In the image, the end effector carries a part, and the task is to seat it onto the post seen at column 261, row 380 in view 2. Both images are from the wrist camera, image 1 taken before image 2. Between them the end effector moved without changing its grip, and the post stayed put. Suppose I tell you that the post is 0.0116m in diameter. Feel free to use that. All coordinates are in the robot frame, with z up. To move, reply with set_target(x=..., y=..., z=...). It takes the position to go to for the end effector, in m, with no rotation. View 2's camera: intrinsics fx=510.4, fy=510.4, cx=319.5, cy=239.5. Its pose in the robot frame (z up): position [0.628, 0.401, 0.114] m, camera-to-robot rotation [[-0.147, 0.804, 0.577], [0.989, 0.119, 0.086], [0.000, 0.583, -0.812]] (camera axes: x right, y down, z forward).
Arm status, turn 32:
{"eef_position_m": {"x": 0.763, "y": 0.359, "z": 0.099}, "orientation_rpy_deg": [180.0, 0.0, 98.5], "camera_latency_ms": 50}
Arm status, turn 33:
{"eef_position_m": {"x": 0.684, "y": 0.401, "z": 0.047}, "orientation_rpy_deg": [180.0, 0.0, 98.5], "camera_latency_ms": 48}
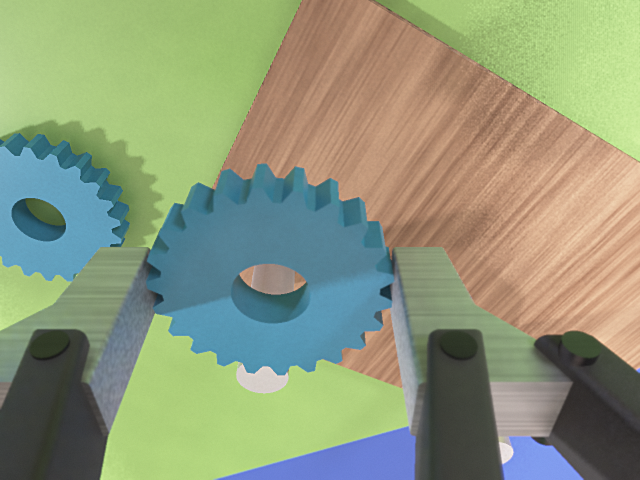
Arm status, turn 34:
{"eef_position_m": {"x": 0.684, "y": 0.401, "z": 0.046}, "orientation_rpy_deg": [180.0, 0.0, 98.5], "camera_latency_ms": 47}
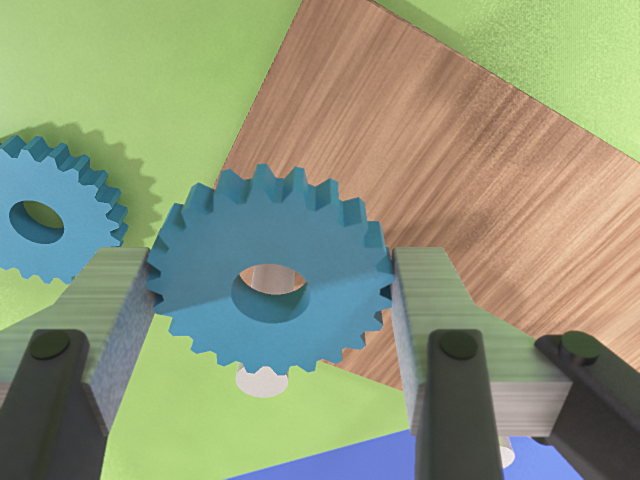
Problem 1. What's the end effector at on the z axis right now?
0.046
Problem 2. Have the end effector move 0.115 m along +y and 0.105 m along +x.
set_target(x=0.789, y=0.516, z=0.046)
